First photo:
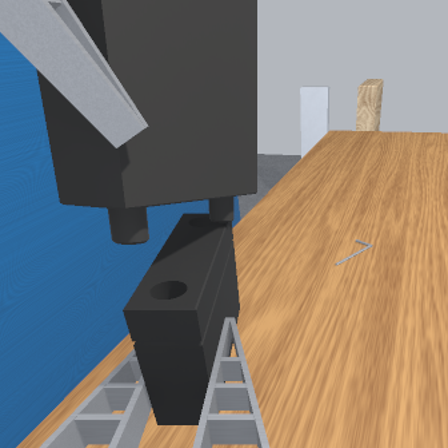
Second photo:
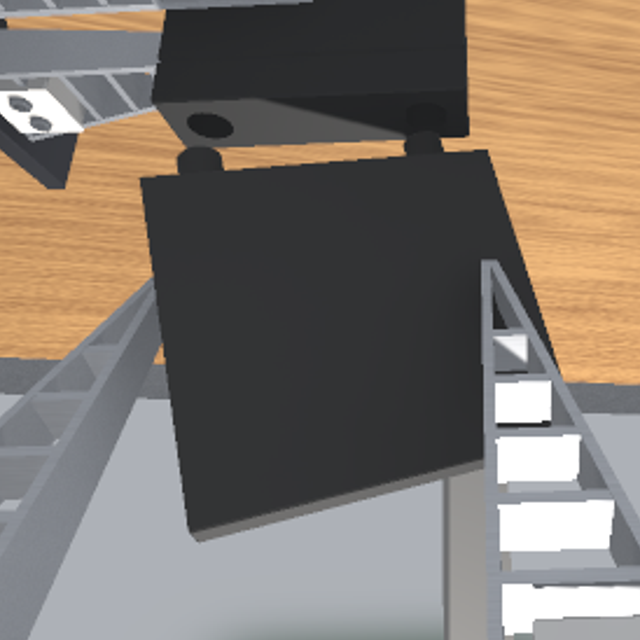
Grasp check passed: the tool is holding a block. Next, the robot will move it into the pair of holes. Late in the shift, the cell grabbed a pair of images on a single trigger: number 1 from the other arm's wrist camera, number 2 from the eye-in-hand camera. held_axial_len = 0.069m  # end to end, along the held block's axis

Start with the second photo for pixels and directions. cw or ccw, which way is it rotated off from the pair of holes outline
cw
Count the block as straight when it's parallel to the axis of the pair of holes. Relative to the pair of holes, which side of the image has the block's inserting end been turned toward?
Left
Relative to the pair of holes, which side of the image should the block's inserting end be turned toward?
Right
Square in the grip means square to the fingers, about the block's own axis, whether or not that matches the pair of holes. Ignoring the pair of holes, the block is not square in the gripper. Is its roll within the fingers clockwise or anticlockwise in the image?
Clockwise
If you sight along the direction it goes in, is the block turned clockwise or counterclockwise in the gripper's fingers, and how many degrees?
Clockwise, 19 degrees
